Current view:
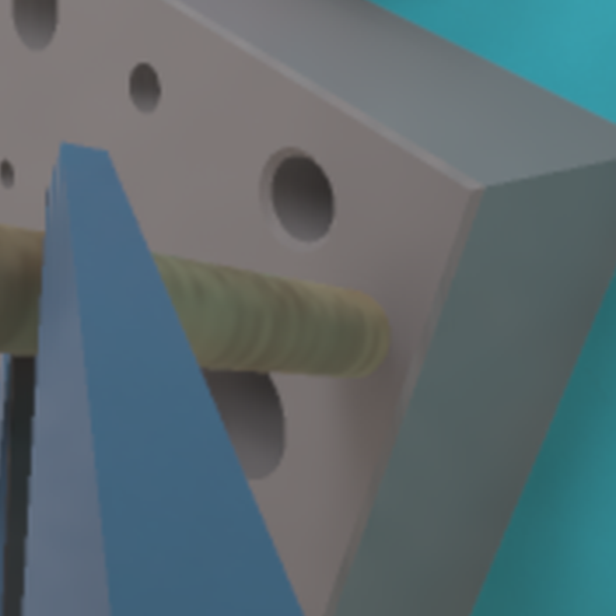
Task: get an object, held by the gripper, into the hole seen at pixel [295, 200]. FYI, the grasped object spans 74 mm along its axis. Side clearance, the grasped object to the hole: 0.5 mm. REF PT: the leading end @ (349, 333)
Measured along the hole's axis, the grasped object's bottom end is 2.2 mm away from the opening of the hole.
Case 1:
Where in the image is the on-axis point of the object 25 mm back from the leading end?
(238, 319)
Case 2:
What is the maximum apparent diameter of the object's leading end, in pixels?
89 px
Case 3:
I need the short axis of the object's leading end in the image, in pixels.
78 px
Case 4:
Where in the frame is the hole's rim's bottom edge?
(308, 243)
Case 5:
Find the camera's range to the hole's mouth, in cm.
15.1 cm
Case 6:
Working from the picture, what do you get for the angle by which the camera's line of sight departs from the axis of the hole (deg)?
47°
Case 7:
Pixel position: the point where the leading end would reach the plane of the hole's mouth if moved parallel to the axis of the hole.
(362, 329)
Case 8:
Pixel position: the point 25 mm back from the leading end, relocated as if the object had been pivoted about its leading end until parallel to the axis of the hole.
(195, 378)
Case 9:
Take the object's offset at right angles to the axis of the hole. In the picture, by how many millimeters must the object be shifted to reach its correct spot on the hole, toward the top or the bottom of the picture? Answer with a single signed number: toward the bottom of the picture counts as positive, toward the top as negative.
-18.0 mm
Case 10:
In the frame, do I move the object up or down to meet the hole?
up
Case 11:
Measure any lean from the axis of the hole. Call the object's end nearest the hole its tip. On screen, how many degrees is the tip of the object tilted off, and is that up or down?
13°, down
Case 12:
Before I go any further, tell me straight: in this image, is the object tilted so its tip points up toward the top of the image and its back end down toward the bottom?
No
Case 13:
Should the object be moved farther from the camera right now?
Yes
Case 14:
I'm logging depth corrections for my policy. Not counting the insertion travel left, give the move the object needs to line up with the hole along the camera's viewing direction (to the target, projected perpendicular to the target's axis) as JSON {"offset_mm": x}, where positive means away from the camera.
{"offset_mm": 5.1}
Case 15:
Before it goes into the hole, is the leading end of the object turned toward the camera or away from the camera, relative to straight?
away
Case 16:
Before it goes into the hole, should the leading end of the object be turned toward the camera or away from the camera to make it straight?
toward
